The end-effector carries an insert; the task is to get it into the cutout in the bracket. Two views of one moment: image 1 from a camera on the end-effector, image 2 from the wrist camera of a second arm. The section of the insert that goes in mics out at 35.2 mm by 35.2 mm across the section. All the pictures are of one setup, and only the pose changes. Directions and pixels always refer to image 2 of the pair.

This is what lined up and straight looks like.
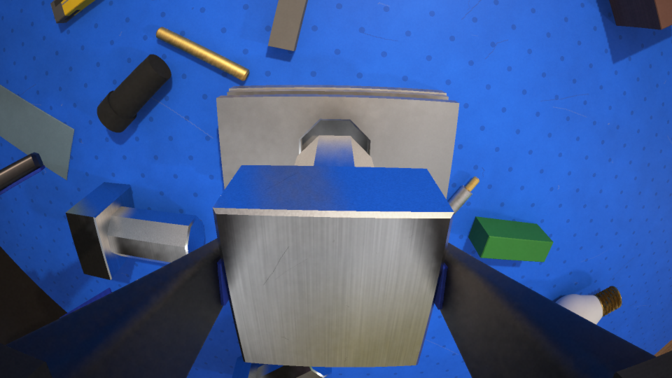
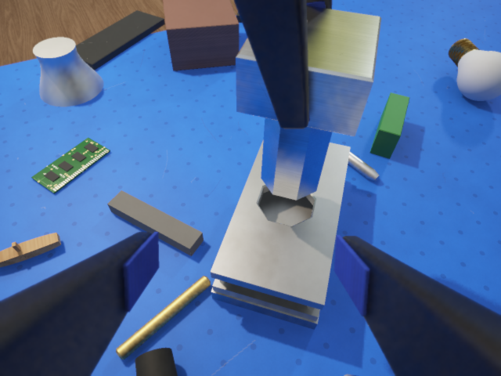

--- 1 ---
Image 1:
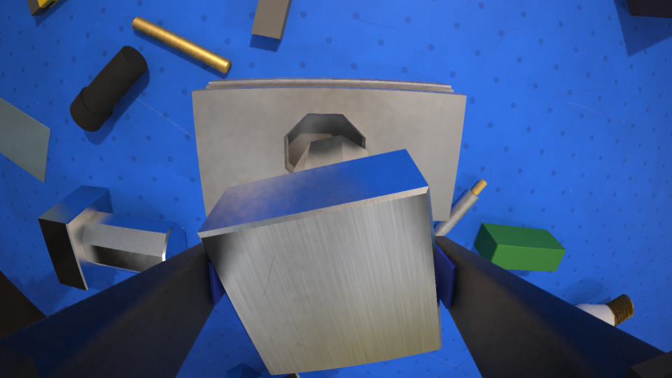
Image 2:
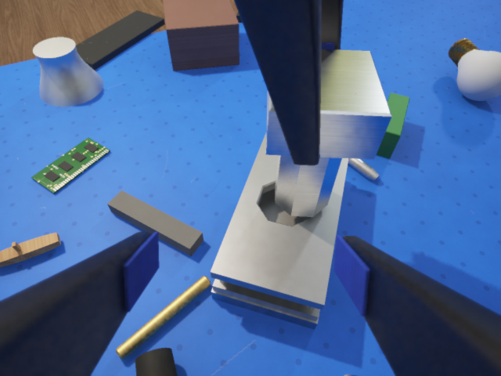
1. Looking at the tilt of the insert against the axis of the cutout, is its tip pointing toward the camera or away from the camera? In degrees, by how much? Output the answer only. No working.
0 degrees
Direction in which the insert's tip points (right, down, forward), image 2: [-0.02, 0.63, 0.77]
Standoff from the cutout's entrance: 2.5 mm

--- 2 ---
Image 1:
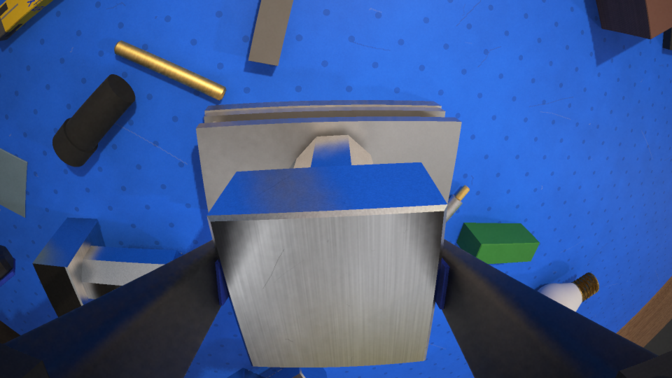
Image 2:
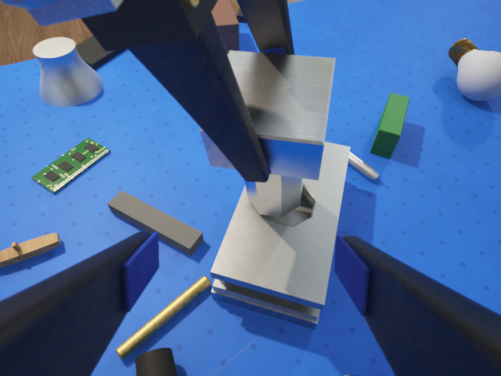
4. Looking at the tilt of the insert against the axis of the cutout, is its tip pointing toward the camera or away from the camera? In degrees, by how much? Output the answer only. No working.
Away, 9 degrees
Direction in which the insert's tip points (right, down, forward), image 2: [0.08, 0.52, 0.85]
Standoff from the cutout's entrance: 4.4 mm

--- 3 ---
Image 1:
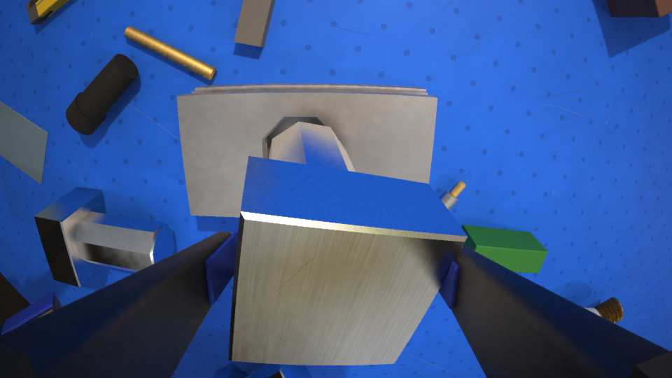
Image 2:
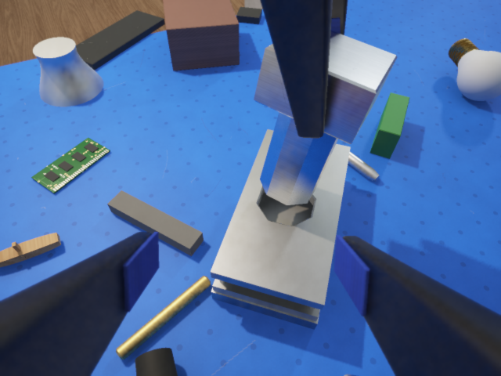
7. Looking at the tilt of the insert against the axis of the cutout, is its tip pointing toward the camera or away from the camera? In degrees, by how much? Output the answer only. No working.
Toward, 8 degrees
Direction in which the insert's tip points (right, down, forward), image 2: [-0.19, 0.70, 0.68]
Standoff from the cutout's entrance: 11.0 mm

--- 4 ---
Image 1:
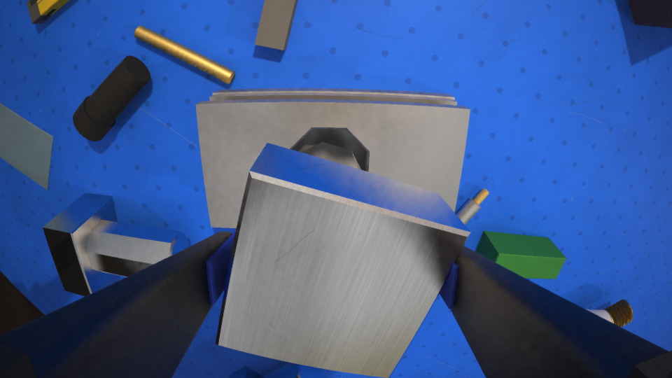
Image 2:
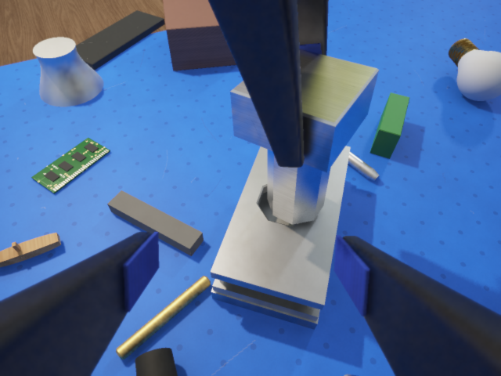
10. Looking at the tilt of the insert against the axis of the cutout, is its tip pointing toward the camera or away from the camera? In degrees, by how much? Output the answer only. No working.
Toward, 3 degrees
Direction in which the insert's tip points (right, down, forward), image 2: [0.03, 0.68, 0.73]
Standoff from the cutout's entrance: 1.6 mm

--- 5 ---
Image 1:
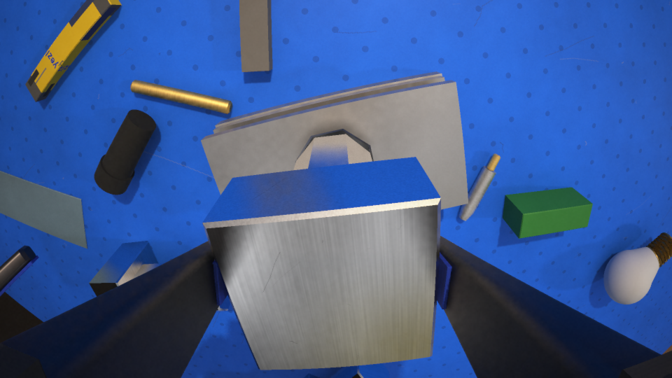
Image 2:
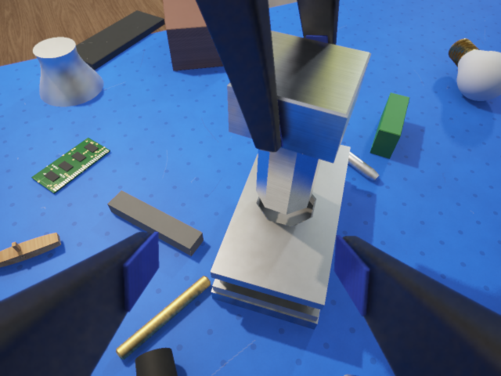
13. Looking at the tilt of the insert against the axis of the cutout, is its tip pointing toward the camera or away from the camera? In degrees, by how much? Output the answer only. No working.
0 degrees
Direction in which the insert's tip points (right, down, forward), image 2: [-0.02, 0.63, 0.78]
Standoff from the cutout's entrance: 8.8 mm
